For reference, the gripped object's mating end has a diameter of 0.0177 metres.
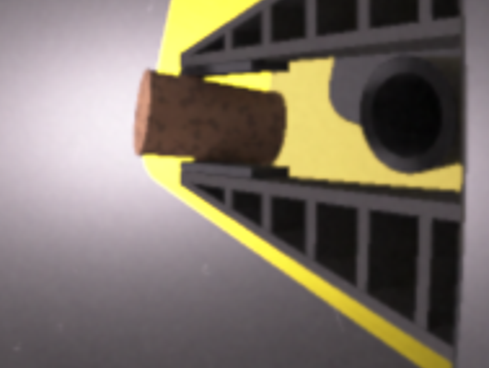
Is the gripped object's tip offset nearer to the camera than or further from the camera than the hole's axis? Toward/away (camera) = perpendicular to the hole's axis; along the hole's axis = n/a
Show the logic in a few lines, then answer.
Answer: Tip at (274, 128), hole at (405, 115)
Gap along the axis ≈ 15.3 mm
Pushed straight in, it lands at (317, 123)
Its miss has a component of 88.7 px further from the camera
Scale that way ≈ 3.56 px/mm
Offset = 88.7 / 3.56 = 24.9 mm
So: further
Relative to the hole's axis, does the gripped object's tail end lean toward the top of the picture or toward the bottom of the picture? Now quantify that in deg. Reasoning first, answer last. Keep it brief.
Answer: Tip at (274, 128)
30 mm back along its center line: (141, 112)
If it were straight, that would be at (171, 139)
The difference has a component of 31.4 px toward the top of the picture
At about 4.9 px/mm, that's 31.4 / 4.9 = 6.4 mm
Its tail end leans asin(6.4 / 30) = 12° that way, so its tip points toward the bottom of the picture
So: up, 12°
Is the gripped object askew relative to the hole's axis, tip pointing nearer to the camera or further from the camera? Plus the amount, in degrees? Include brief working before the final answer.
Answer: If it were straight, the gripped object would be seen about 42° from end-on
It's seen about 71° from end-on
Its tail end leans 71 - 42 = 29° further from the camera, so its tip points nearer to the camera
So: nearer, 29°
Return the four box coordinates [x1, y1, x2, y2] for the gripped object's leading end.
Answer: [262, 91, 287, 164]
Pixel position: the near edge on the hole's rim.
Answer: (442, 111)
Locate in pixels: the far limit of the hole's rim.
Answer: (371, 119)
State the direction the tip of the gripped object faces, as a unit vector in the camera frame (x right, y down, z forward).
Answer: [0.98, 0.11, 0.17]
